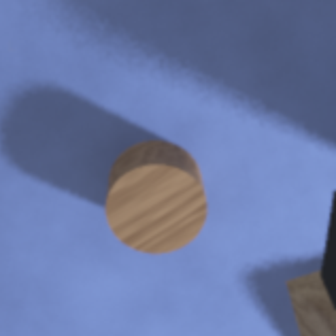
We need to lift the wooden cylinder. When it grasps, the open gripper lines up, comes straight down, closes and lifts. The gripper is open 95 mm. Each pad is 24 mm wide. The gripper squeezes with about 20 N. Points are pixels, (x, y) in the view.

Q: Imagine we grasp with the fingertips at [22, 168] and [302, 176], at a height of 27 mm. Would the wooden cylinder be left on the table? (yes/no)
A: yes
